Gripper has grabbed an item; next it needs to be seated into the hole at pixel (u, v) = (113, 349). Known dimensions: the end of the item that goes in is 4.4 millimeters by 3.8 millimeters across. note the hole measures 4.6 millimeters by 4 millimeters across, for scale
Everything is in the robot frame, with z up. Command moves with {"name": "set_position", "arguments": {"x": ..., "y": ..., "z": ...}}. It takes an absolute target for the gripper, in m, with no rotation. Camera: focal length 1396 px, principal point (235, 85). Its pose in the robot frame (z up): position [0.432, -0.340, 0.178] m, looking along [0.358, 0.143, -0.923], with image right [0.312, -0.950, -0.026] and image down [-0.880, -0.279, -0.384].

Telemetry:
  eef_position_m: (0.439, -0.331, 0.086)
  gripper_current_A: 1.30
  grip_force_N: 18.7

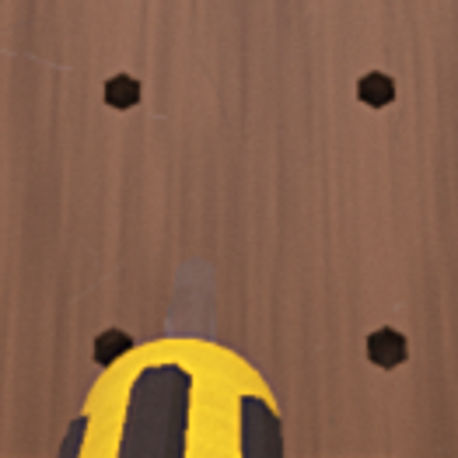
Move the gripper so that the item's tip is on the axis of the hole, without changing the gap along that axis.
{"name": "set_position", "arguments": {"x": 0.432, "y": -0.324, "z": 0.086}}
